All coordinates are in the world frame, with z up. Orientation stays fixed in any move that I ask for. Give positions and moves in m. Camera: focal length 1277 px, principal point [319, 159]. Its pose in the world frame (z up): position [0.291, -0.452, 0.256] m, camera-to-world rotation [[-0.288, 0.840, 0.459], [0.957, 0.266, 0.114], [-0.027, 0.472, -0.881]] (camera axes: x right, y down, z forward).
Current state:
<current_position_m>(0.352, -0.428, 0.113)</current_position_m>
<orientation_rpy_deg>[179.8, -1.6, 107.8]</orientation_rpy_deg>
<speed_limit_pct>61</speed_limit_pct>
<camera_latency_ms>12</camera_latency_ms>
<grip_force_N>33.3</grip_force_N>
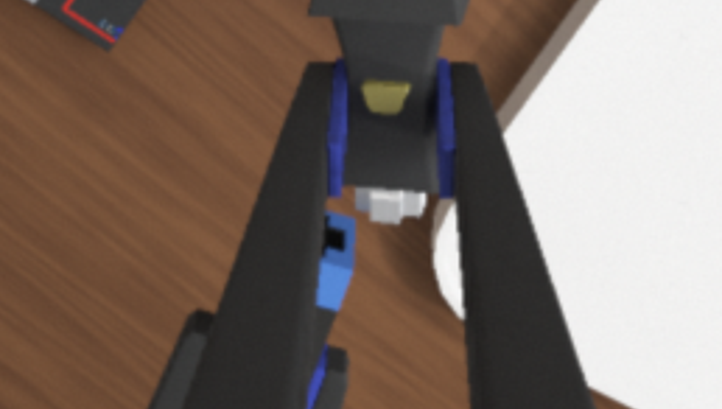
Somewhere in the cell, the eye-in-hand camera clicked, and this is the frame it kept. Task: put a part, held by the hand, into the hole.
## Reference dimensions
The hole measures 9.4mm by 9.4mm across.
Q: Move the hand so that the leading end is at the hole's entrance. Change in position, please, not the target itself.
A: (0.006, -0.009, 0.001)
